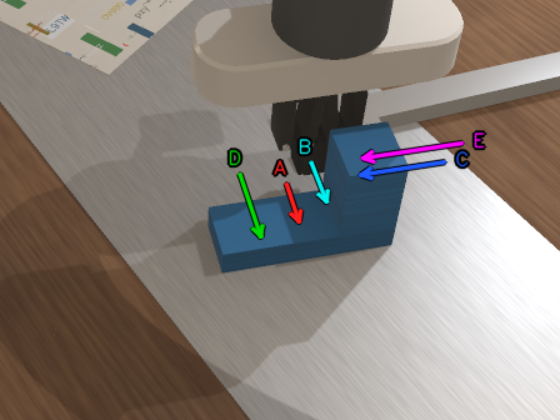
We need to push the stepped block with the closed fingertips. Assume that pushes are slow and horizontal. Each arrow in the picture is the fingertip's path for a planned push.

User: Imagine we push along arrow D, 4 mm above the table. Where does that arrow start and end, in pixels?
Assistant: From (240, 174) to (260, 236)

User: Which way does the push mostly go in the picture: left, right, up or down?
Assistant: down

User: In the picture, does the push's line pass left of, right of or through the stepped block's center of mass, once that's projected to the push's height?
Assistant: Left of it

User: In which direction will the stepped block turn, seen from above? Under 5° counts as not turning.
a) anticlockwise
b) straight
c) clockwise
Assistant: a
